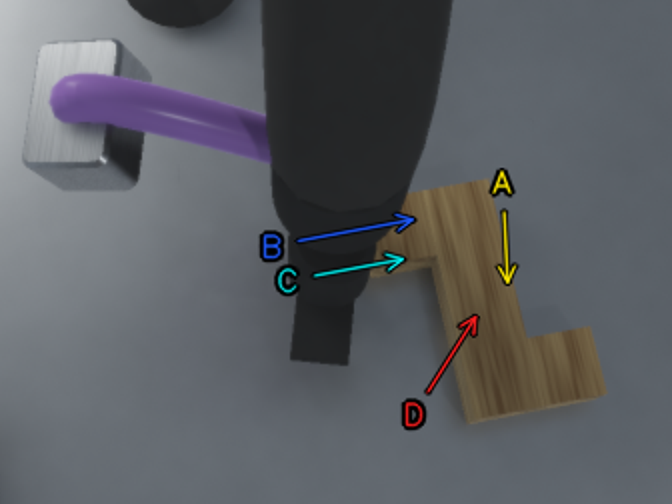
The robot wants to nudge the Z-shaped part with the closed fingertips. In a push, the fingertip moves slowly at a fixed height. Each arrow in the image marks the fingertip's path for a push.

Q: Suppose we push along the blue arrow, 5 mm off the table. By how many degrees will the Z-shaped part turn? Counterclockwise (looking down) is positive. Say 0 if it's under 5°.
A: -17
